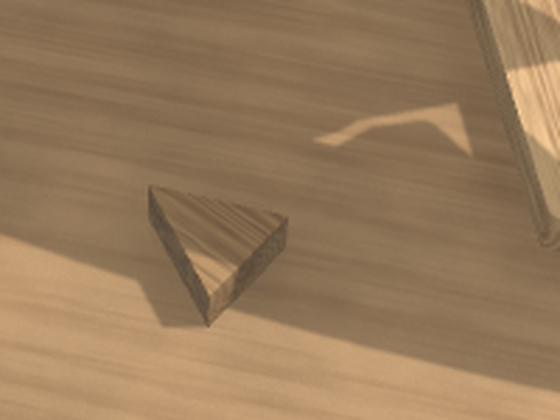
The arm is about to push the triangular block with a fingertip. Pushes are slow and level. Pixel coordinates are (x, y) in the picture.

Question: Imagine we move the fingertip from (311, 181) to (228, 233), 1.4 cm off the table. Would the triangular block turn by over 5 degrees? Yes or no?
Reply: Yes
